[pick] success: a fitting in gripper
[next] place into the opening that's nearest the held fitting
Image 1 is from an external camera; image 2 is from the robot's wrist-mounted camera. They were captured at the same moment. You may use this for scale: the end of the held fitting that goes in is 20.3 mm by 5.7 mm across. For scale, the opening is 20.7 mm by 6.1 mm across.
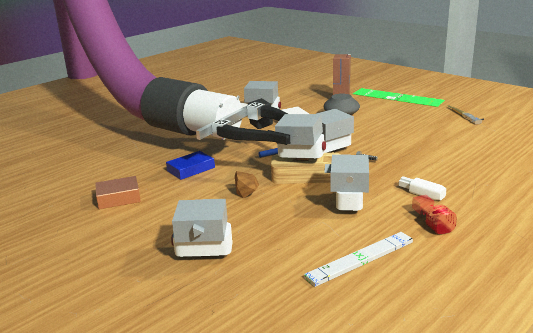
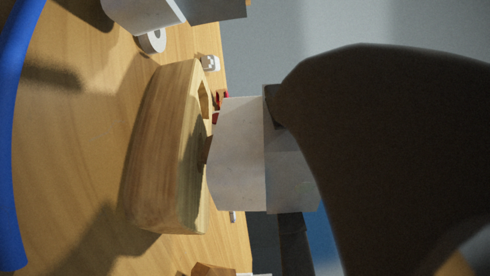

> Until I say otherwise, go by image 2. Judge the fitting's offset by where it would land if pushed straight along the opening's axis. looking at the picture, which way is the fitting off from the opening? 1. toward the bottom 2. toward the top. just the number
2

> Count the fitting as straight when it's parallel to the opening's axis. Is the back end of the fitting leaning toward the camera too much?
Yes

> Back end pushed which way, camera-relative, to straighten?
Away from the camera.

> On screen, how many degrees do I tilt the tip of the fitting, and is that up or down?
4°, down
